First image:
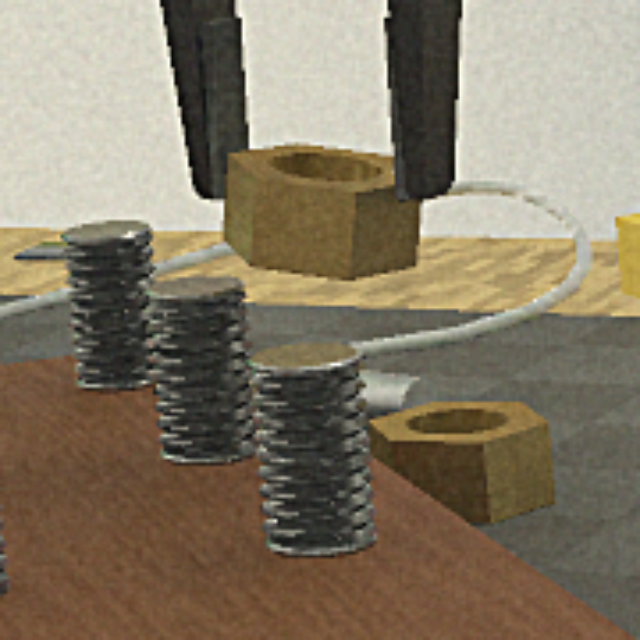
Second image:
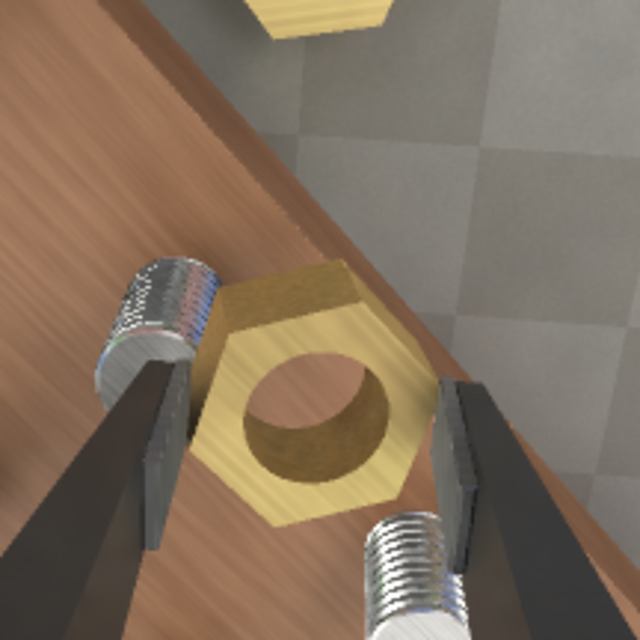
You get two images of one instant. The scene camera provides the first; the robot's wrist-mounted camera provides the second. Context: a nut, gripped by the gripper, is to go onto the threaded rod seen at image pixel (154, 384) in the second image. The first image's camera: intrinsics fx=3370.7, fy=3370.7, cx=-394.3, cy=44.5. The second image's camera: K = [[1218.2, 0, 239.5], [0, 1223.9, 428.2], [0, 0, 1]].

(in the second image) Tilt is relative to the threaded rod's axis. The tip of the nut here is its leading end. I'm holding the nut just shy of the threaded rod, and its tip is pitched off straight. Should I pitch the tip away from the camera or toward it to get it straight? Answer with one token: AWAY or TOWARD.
TOWARD
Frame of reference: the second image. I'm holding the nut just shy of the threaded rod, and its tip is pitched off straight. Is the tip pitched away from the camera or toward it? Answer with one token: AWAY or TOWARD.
AWAY
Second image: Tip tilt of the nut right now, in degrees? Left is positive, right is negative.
+10°
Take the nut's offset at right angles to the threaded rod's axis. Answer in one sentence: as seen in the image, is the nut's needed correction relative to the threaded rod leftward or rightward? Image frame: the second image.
Its needed correction is leftward.
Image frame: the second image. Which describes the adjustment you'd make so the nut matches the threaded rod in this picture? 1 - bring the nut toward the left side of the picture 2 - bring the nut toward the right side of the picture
1
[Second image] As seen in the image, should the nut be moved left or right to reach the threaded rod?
Left
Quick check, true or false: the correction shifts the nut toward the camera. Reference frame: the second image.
False
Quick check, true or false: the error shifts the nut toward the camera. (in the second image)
True
